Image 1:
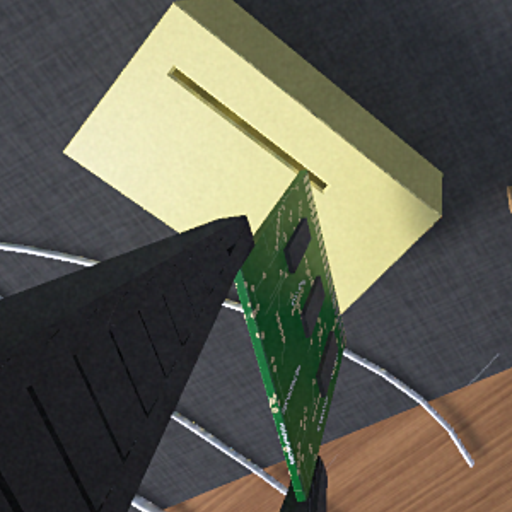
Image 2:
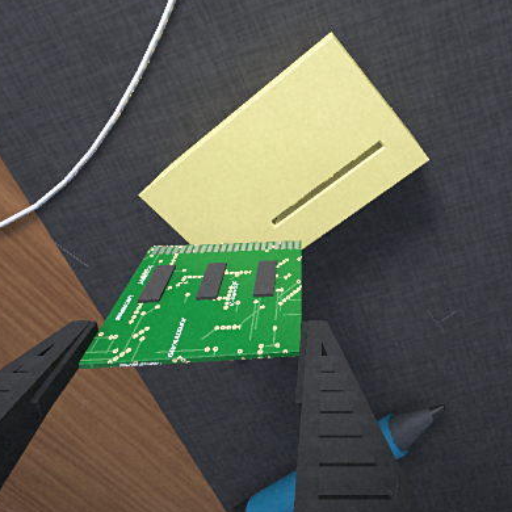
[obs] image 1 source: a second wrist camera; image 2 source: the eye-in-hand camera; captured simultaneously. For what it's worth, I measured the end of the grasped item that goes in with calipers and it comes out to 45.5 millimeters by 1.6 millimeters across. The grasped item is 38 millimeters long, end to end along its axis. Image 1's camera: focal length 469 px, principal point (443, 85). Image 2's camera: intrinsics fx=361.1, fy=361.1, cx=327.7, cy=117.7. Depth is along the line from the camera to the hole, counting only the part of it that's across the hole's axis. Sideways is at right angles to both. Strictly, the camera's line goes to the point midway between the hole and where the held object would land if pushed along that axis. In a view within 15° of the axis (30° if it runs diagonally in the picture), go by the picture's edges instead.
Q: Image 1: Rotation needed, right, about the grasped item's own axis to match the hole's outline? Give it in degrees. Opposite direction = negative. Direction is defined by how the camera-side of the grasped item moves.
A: -39

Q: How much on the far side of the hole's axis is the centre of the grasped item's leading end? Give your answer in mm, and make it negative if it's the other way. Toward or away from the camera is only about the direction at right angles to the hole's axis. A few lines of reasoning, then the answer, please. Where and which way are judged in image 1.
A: Image 1: leading end at (324, 257), hole at (251, 132)
Image 2: leading end at (227, 245), hole at (325, 186)
Let g be the gap along the axis, d the offset away from image 1's camera, and s the offset to the right in image 1
s ≈ 30.8 mm
In image 1 it looks 9.9 mm out along the axis: 0.51 g + 0.83 d - 0.21 s = 9.9
In image 2 it looks 18.3 mm out along the axis: 0.45 g - 0.59 d + 0.67 s = 18.3
Solving: g = 11.4 mm, d = 12.7 mm
Final answer: 12.7

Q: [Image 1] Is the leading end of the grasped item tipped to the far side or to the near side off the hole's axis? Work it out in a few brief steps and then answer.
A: Leading end at (324, 257)
30 mm back along its center line: (285, 355)
If it were straight, that would be at (283, 364)
The difference has a component of 9.3 px to the near side
At about 4.63 px/mm, that's 9.3 / 4.63 = 2.0 mm
Its rear end leans asin(2.0 / 30) = 4° that way, so its leading end points to the far side
Final answer: Far side
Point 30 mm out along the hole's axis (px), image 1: (188, 193)
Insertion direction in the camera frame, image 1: [0.00, -0.28, 0.96]
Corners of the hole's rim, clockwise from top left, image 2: (270, 222), (379, 142), (383, 147), (274, 226)
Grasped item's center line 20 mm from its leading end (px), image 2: (212, 295)
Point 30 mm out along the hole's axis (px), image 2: (324, 241)
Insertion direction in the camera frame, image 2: [0.00, -0.28, 0.96]
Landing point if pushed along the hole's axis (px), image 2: (236, 224)
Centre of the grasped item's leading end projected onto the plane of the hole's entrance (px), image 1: (335, 230)

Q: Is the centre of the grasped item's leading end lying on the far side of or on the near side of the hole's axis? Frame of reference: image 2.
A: Far side

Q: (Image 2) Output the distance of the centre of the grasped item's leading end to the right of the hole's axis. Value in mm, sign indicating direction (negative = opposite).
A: -25.6
